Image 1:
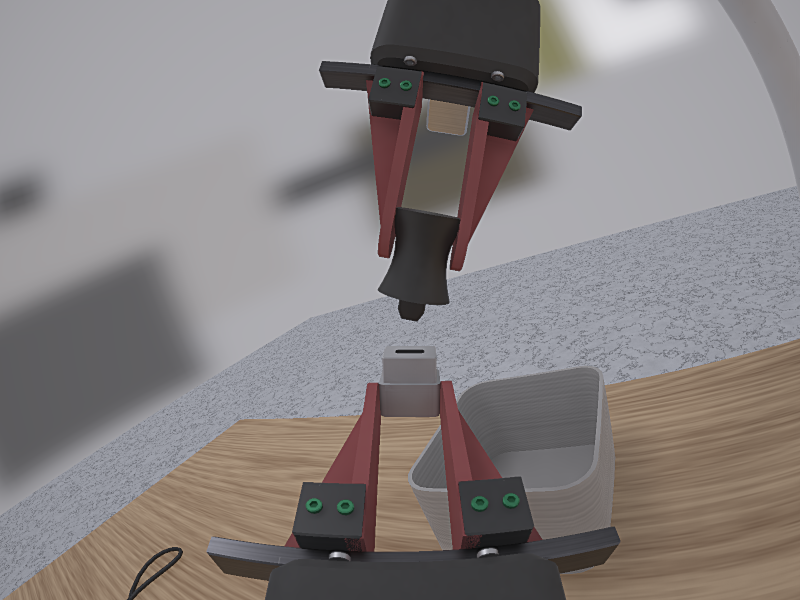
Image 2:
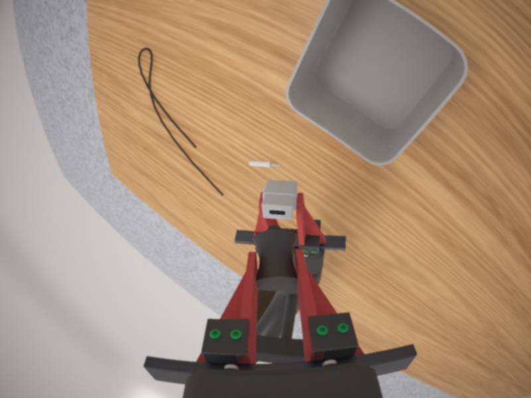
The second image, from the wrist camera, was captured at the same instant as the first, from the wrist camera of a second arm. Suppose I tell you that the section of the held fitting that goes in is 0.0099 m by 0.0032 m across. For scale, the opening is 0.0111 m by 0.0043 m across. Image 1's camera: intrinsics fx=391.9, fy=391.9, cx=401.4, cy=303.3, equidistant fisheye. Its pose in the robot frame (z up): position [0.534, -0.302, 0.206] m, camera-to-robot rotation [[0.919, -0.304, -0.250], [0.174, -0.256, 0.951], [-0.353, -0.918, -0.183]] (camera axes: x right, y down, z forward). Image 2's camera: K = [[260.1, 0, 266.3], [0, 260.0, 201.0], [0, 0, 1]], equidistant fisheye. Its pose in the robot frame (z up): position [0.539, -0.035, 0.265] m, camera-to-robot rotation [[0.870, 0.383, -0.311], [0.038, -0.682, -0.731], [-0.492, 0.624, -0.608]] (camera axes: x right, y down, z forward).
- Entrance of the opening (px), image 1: x=409, y=351
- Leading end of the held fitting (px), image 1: x=409, y=319
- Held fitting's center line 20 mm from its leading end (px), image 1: x=418, y=267
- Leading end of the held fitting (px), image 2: x=274, y=226
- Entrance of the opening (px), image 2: x=277, y=212
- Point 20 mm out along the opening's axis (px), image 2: x=272, y=235
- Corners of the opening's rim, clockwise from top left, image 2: x=268, y=209, x=285, y=210, x=285, y=215, x=269, y=214
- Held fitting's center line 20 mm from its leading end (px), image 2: x=275, y=253
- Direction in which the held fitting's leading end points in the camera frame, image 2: [-0.02, -0.73, 0.68]
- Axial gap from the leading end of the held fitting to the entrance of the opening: 12.5 mm
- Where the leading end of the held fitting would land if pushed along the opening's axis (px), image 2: x=277, y=212
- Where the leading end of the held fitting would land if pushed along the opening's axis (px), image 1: x=409, y=351
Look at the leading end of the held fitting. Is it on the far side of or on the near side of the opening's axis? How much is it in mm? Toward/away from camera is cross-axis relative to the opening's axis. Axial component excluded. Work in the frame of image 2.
0.3 mm to the near side
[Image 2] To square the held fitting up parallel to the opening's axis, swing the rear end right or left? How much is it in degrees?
11 degrees left
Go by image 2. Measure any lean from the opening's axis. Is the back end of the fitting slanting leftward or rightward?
It slants rightward.
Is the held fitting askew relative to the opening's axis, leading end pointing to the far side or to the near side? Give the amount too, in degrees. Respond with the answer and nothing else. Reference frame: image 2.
2 degrees to the near side
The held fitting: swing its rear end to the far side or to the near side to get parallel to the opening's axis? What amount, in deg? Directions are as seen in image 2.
2 degrees to the near side
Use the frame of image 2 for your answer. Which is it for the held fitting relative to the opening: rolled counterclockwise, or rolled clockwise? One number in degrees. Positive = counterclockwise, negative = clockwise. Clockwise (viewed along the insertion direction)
-2
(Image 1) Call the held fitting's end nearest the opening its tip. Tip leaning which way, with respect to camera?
Away from the camera.
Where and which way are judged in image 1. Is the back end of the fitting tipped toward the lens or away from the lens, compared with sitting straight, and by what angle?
Toward the lens, 4°
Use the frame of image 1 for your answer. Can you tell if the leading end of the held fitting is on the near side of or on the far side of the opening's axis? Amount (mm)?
0.3 mm to the far side
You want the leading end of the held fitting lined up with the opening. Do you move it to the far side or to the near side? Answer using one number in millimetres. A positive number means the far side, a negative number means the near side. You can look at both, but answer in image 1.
-0.3
